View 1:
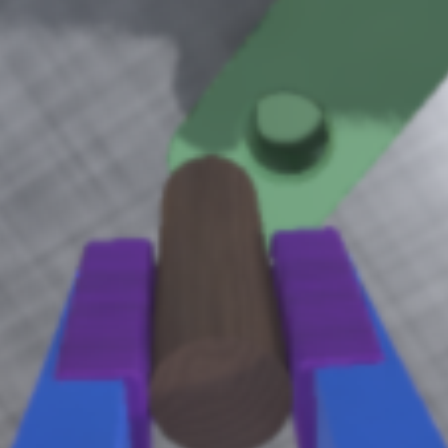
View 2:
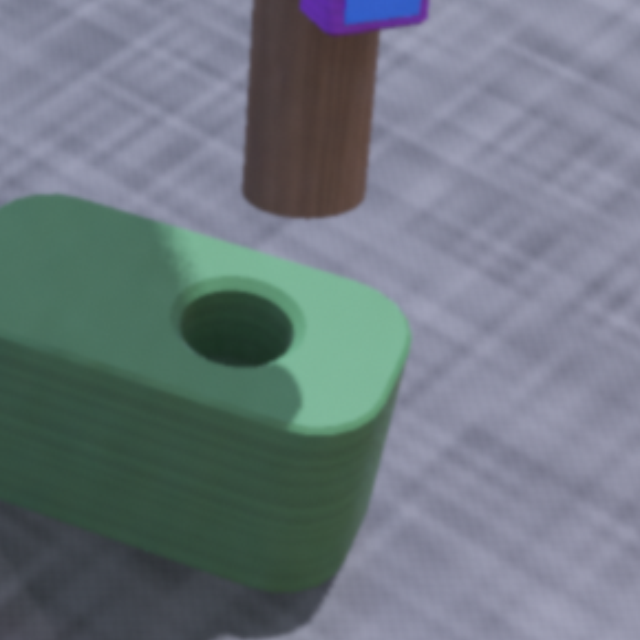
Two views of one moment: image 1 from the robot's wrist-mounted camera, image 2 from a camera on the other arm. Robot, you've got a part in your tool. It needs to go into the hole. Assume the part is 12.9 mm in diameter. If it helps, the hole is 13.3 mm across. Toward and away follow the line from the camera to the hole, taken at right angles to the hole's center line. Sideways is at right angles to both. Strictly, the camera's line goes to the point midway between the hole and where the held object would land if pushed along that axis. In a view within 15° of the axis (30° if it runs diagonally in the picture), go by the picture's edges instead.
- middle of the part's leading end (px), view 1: x=209, y=200
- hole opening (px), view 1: x=284, y=137
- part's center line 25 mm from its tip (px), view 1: x=214, y=280
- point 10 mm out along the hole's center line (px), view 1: x=274, y=157
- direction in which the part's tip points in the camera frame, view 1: [-0.05, -0.25, 0.97]
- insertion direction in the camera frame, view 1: [0.20, -0.25, 0.95]
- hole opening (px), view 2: x=238, y=320
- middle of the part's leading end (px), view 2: x=303, y=191
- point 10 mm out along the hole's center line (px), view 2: x=249, y=255
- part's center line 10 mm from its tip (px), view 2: x=309, y=104
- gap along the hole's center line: 24.0 mm
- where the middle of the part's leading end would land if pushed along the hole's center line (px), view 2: x=270, y=355
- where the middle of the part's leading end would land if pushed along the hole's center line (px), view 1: x=244, y=146

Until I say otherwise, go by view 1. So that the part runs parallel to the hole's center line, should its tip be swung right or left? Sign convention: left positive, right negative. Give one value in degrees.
-12.2

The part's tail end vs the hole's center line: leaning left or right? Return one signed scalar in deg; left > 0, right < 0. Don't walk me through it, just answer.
-12.2

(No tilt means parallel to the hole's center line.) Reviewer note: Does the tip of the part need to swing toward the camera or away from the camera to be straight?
The tip needs to swing 7.0° toward the camera.

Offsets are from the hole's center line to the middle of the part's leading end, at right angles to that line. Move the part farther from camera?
No

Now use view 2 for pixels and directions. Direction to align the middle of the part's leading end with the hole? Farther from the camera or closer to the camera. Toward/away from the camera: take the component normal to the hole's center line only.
farther

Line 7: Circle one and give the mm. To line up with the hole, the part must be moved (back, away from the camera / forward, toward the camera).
Back, away from the camera, 4.9 mm
